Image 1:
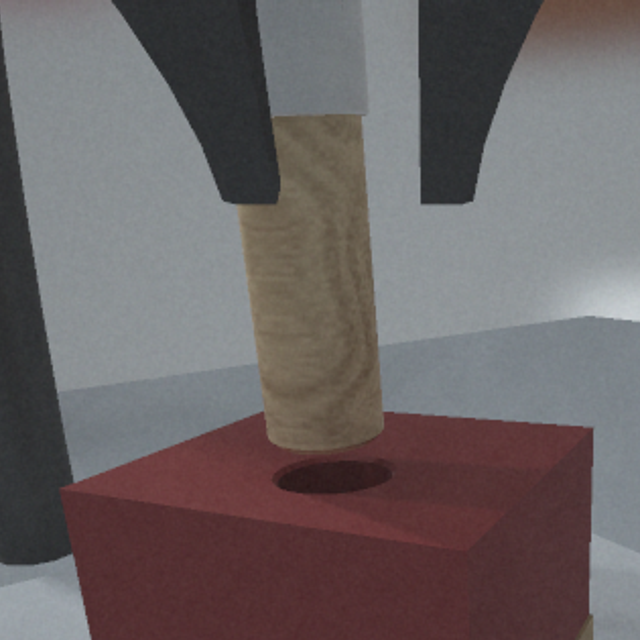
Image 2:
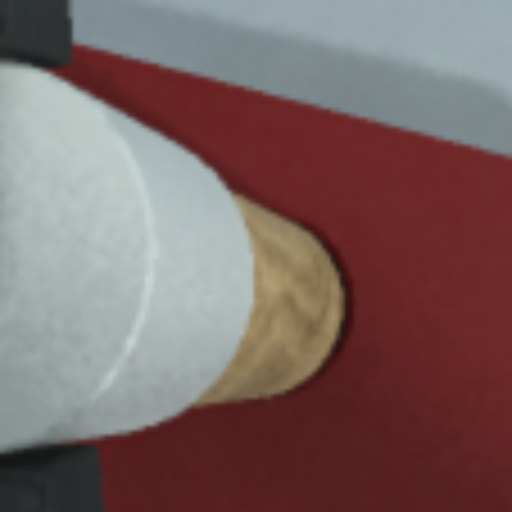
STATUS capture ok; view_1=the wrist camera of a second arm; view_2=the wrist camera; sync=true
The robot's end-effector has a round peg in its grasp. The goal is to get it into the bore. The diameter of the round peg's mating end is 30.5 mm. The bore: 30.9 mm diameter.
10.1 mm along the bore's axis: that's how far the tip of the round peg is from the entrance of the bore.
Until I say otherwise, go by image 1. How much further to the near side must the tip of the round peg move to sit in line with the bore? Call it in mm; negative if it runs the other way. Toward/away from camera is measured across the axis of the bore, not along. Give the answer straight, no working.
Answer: 0.4
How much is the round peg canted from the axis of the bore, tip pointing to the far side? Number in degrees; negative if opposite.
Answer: 4
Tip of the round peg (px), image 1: (327, 436)
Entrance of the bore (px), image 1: (334, 473)
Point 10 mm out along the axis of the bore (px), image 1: (331, 437)
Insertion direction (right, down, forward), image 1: [0.04, 0.94, 0.33]
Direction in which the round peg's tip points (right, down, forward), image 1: [0.05, 0.92, 0.40]
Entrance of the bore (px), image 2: (255, 304)
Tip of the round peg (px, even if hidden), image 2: (250, 306)
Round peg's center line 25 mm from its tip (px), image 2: (214, 300)
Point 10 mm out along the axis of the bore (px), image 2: (243, 306)
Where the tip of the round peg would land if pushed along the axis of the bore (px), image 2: (263, 304)
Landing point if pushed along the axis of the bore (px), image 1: (330, 473)
